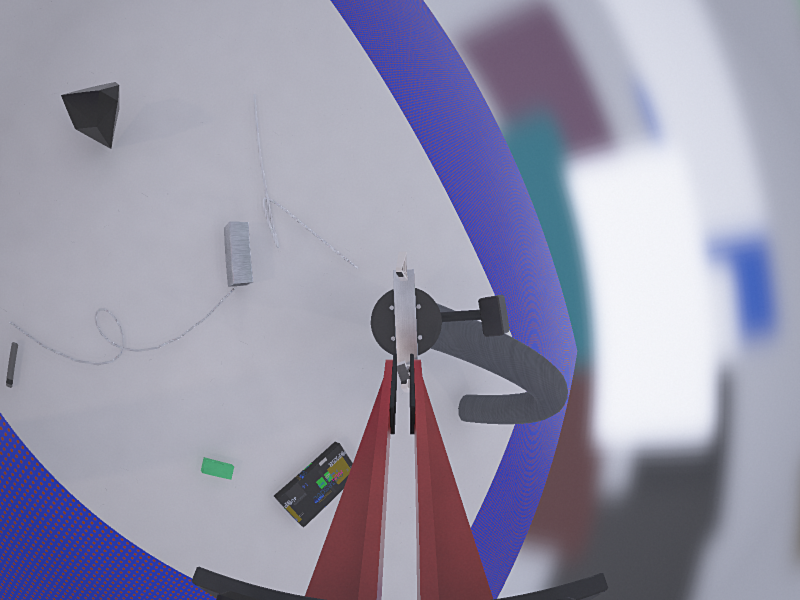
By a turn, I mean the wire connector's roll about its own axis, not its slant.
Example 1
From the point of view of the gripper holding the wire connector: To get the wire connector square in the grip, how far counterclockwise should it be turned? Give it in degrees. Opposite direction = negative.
-20

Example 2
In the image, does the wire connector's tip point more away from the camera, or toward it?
away

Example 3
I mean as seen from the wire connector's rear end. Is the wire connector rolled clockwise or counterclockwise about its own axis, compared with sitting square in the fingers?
counterclockwise
